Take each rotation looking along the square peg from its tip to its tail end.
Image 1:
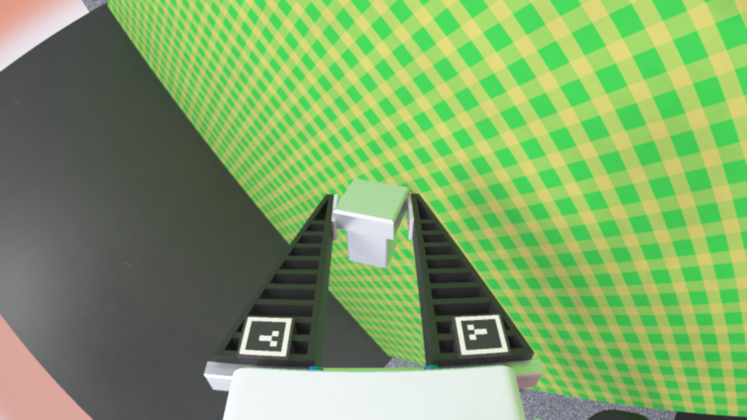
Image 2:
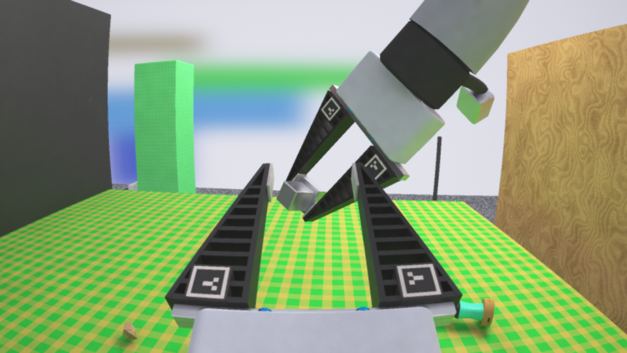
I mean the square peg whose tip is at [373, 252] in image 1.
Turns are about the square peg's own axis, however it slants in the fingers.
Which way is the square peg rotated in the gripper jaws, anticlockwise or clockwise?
anticlockwise

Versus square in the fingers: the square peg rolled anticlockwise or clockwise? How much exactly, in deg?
19° anticlockwise
